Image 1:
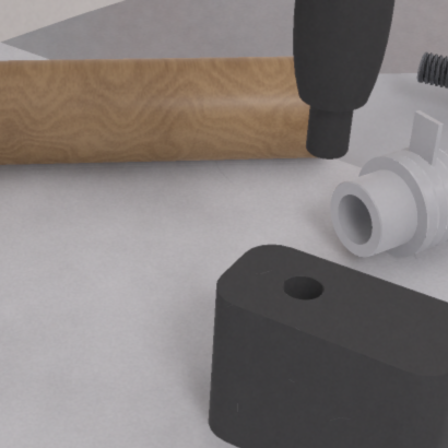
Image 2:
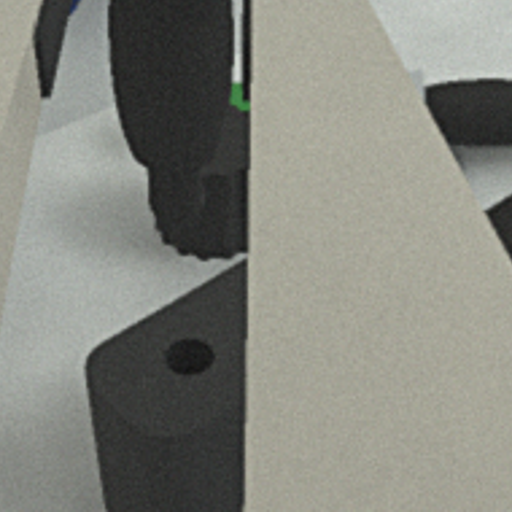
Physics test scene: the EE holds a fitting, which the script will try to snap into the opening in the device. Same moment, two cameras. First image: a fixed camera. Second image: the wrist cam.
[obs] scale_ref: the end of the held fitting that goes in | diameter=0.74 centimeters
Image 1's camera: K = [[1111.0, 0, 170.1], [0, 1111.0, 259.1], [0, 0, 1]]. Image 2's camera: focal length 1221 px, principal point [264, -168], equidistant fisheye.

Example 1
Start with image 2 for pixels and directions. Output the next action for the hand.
Move the fitting 0.6 mm right and 1.9 mm toward the camera. Then push it straight in.
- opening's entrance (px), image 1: [303, 287]
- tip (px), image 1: [326, 149]
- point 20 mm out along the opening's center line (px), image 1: [313, 195]
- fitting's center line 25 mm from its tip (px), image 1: [342, 13]
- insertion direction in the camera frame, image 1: [-0.03, 0.83, 0.56]
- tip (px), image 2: [175, 205]
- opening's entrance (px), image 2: [188, 356]
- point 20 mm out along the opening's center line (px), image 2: [183, 260]
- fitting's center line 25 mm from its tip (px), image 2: [171, 54]
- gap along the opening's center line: 28.7 mm
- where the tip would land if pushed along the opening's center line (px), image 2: [184, 347]
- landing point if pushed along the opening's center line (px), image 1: [310, 283]

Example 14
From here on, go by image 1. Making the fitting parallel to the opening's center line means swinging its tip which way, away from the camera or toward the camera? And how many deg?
toward, 1°

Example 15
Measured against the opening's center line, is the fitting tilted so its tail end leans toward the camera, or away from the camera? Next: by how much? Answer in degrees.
toward, 1°

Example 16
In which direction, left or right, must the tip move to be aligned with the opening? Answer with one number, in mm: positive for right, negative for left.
-1.4

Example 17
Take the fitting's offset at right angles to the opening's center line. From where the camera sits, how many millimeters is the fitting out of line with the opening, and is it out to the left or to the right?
1.4 mm, to the right
